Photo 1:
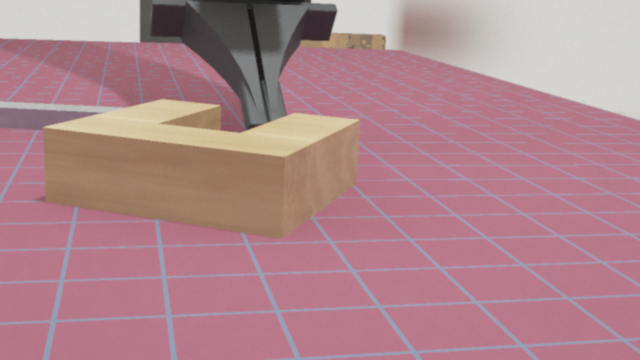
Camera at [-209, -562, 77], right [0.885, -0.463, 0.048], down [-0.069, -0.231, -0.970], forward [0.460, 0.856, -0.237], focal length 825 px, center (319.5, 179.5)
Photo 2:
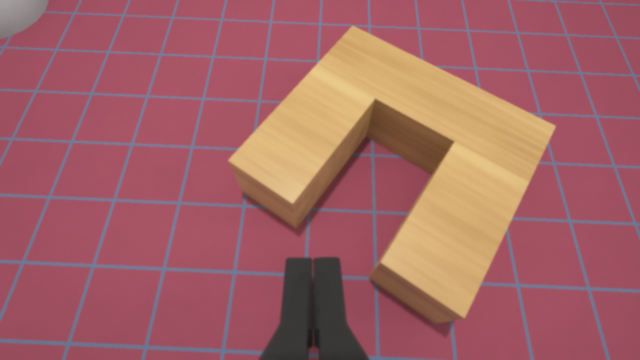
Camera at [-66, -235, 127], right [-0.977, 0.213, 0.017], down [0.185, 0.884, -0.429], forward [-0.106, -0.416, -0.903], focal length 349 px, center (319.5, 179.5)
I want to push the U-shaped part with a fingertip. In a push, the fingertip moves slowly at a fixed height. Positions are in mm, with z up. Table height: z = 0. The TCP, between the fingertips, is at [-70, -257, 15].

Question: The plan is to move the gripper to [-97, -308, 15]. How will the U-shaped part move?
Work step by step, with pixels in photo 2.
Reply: The push goes from [312, 266] to [354, 121].
In photo 2, it goes mostly up.
The center of mass is at [395, 152].
The push's line passes left of the center of mass.
Pushing up, left of the center of mass, turns it clockwise.
Answer: It slides, and turns clockwise by about 10° (seen from above).
